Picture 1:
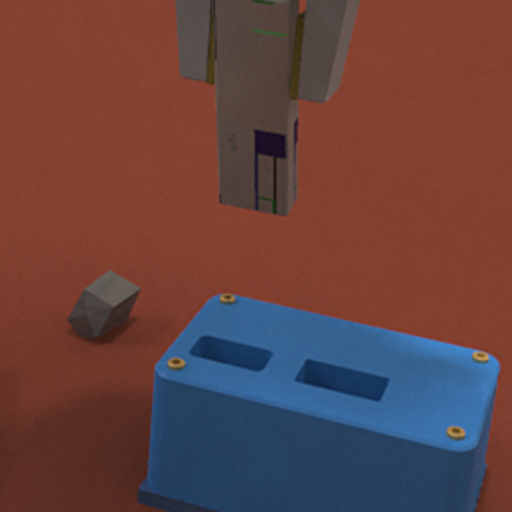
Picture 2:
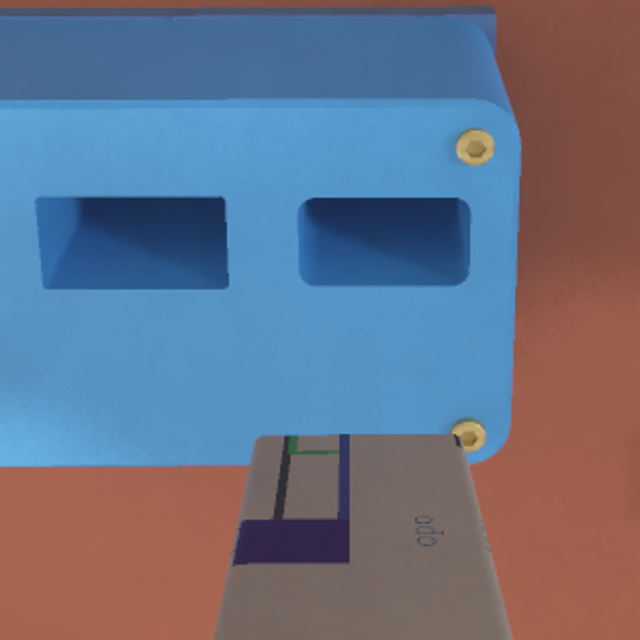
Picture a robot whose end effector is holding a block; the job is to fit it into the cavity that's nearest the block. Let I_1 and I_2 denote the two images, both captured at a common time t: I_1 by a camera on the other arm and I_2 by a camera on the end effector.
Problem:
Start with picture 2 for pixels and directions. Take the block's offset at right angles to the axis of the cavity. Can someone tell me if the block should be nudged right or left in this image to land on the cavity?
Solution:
It should be nudged right.

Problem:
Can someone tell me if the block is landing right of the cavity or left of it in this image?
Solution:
It's landing left of it.

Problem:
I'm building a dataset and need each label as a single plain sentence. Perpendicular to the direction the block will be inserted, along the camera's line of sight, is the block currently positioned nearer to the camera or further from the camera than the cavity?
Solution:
It is positioned further from the camera.

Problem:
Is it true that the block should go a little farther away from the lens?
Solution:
No

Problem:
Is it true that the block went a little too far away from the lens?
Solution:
Yes

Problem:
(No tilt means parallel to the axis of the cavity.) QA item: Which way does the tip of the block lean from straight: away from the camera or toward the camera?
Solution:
The tip leans 15° away from the camera.

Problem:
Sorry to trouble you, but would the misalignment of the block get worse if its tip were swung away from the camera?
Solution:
Yes
